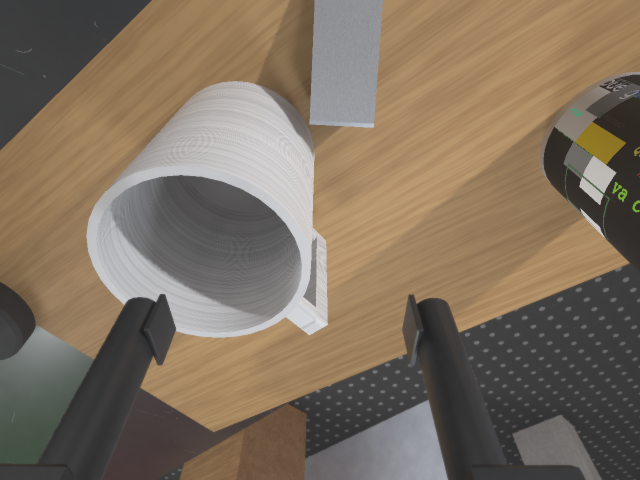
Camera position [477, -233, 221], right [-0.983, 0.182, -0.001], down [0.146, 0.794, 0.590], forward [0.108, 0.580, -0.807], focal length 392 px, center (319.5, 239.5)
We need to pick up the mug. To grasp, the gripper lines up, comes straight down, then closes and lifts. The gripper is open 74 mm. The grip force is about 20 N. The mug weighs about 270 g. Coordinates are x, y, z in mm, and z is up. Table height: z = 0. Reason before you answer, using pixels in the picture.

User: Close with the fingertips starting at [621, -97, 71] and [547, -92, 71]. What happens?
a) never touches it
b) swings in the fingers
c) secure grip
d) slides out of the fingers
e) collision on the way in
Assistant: Open fingertips: [108, 313] and [240, 302]
Their height above the table: 71 mm
Way in: clear.
Between the pads: nothing. They close 3 mm to the side of it.
Answer: a
